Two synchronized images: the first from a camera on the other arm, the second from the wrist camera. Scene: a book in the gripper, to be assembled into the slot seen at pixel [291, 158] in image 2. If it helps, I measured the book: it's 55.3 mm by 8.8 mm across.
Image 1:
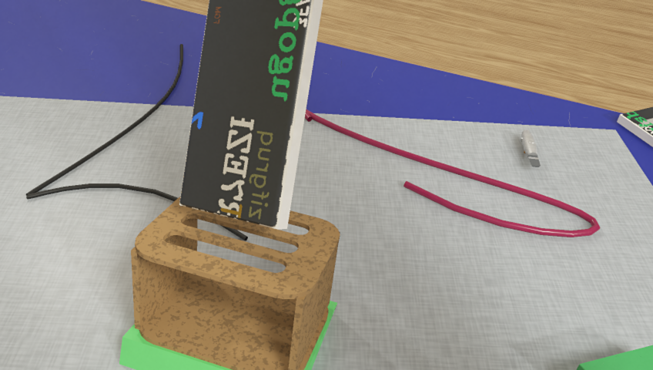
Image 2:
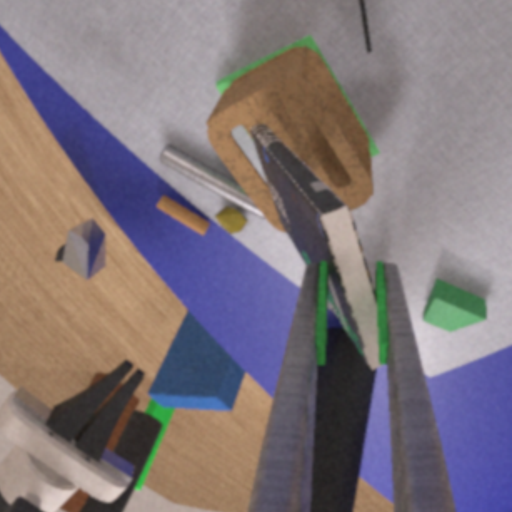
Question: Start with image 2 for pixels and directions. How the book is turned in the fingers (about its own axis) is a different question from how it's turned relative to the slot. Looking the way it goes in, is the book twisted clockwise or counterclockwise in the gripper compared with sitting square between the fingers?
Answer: It's twisted counterclockwise in the gripper.
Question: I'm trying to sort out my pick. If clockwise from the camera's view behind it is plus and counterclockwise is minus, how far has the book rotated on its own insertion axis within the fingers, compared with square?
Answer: -15°
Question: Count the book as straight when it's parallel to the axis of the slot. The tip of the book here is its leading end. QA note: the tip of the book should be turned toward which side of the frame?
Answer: Right
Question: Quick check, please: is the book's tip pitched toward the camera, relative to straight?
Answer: No
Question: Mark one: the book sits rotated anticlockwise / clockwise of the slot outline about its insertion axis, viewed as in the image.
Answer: clockwise
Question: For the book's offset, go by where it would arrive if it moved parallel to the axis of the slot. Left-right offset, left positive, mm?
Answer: 6.8 mm
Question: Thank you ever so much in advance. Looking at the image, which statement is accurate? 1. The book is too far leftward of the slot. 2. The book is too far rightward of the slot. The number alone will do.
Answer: 1
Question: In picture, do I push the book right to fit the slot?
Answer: Yes
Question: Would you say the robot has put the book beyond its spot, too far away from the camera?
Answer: Yes
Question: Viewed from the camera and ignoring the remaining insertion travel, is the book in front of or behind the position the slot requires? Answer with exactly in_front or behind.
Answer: behind
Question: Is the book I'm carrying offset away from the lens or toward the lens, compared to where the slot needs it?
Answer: It's offset away from the lens.
